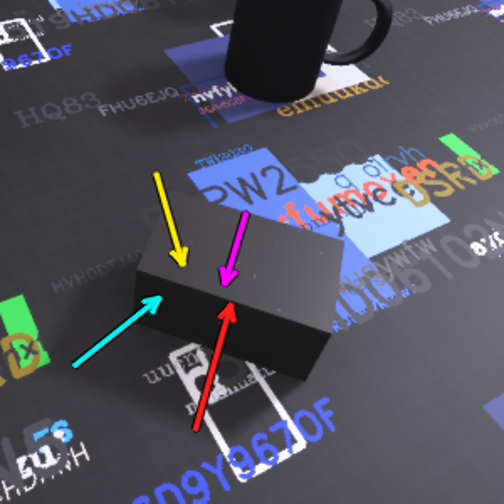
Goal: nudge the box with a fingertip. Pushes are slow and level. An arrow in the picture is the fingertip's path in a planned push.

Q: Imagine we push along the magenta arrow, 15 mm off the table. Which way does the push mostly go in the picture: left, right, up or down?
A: down

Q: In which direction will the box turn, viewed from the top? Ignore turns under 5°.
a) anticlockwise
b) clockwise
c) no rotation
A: a
